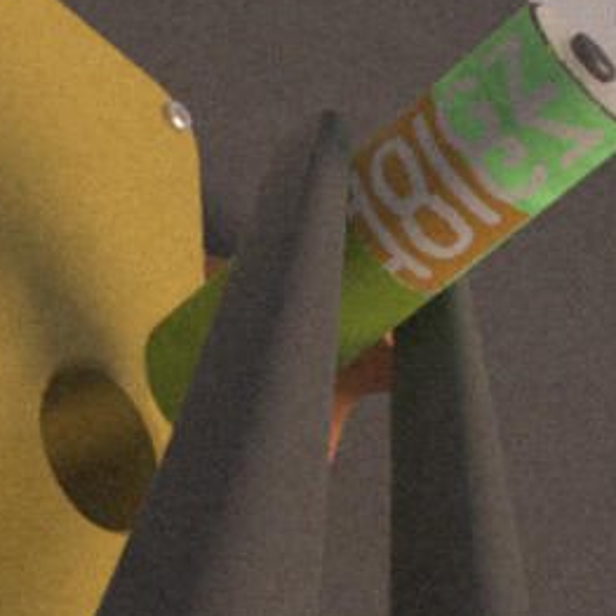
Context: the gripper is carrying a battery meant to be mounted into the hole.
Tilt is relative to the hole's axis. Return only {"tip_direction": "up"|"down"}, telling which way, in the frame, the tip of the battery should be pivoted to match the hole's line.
{"tip_direction": "up"}

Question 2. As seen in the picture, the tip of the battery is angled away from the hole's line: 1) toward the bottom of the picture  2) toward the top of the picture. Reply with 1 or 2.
1

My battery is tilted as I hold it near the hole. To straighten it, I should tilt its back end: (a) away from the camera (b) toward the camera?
a
